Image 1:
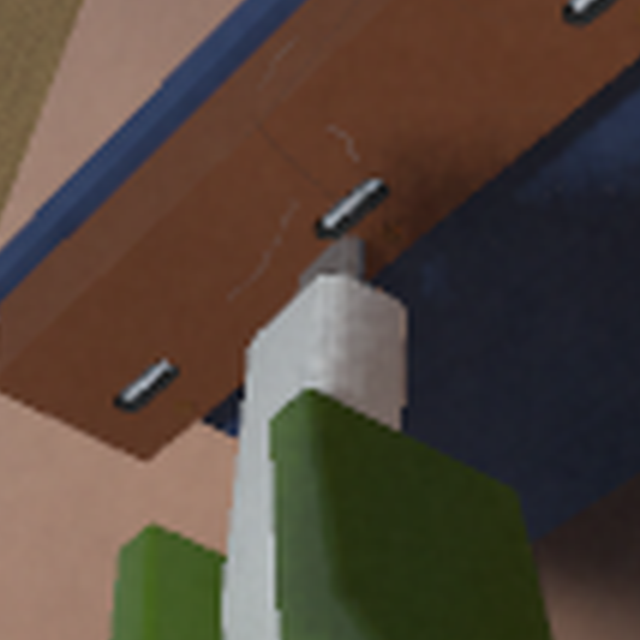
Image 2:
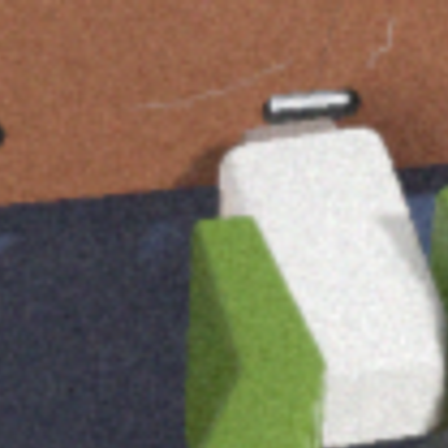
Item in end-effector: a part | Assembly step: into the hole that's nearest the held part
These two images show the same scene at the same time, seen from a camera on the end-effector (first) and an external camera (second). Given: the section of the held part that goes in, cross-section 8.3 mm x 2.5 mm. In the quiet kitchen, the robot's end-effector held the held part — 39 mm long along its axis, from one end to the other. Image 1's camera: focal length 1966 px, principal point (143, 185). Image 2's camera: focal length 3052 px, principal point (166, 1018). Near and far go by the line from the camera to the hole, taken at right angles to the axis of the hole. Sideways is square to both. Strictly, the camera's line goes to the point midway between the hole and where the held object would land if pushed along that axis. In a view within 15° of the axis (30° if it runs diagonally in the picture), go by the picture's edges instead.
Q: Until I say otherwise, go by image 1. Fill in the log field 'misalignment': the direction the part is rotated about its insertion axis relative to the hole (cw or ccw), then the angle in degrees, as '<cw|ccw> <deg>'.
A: ccw 6
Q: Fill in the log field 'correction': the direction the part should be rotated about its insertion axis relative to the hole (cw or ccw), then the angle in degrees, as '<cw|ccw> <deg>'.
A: cw 6
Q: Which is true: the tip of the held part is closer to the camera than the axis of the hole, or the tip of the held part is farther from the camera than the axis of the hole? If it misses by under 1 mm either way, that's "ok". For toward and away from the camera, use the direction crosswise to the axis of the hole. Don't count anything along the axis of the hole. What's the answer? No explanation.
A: Farther
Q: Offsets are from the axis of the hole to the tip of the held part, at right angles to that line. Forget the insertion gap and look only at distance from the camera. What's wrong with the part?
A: Too far from the camera.
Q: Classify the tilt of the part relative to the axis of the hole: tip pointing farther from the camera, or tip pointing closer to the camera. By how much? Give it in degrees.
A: Closer, 2 degrees
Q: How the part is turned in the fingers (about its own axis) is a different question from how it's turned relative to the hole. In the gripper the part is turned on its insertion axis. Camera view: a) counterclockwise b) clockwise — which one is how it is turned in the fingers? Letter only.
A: a
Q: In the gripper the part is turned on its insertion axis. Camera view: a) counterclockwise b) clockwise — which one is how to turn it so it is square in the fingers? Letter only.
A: b
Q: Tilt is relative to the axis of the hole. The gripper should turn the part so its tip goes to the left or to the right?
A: So the tip goes to the left.
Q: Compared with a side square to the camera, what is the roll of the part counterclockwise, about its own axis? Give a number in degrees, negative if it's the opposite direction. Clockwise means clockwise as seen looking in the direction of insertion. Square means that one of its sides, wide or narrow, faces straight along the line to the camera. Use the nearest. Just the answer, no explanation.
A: -30
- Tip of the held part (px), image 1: (331, 261)
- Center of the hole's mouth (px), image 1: (351, 210)
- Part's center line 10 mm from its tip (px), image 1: (324, 354)
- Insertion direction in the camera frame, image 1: [0.07, -0.70, 0.71]
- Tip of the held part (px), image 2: (287, 135)
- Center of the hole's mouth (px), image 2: (311, 107)
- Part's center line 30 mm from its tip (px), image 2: (353, 338)
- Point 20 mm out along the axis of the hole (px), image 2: (370, 238)
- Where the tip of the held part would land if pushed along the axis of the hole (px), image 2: (277, 113)
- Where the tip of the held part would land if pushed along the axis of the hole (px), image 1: (332, 230)
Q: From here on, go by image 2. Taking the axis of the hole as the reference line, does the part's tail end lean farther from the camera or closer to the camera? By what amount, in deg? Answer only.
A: Closer, 2 degrees
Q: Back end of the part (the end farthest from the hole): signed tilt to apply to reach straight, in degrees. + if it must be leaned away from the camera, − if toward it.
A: 2°
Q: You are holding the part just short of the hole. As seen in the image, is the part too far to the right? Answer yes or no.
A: No
